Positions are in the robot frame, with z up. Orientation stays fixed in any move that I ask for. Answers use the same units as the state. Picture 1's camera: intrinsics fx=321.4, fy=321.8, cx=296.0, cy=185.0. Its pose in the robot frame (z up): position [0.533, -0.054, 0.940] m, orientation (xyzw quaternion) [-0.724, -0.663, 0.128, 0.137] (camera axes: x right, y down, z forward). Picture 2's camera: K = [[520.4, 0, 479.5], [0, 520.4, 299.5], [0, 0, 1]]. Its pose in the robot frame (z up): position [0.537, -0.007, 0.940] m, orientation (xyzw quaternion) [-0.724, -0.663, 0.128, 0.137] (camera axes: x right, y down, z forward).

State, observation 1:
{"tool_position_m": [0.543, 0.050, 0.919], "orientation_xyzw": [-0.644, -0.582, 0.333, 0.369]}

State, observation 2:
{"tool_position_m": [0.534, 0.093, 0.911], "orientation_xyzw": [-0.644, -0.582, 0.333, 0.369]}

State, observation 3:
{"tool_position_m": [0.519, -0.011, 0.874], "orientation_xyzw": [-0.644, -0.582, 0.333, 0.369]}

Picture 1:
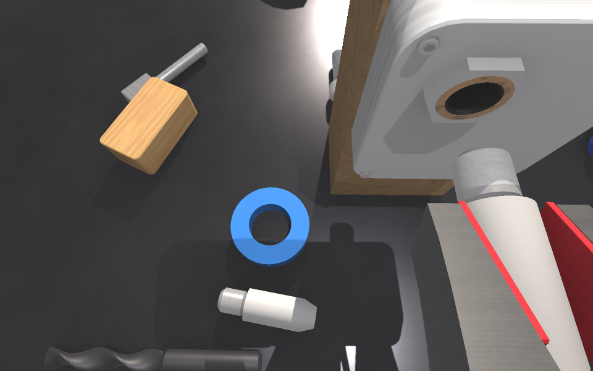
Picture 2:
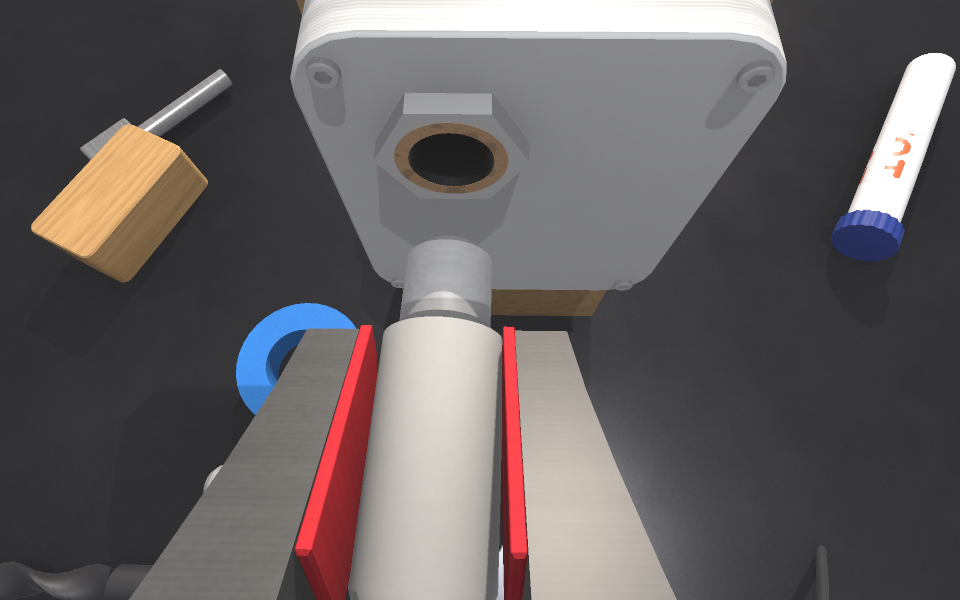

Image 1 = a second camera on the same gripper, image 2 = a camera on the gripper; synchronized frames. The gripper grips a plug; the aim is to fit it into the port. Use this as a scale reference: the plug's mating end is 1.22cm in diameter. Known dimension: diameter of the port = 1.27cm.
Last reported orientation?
[-0.644, -0.582, 0.333, 0.369]
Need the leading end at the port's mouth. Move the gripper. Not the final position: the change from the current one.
[-0.013, 0.001, 0.003]
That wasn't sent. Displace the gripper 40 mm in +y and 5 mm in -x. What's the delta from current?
[-0.005, 0.040, 0.000]
